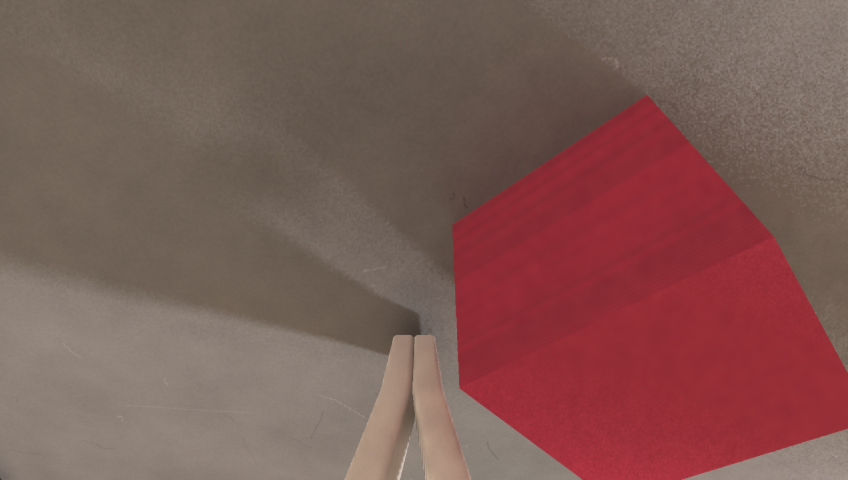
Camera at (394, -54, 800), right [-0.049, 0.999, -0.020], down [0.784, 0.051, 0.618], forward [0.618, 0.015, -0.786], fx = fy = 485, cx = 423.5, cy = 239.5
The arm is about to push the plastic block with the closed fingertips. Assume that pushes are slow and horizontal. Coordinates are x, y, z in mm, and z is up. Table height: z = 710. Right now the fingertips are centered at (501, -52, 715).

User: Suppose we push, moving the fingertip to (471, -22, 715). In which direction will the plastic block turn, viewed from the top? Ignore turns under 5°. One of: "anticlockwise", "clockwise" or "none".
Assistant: none

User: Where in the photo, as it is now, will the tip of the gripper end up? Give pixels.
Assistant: (546, 283)
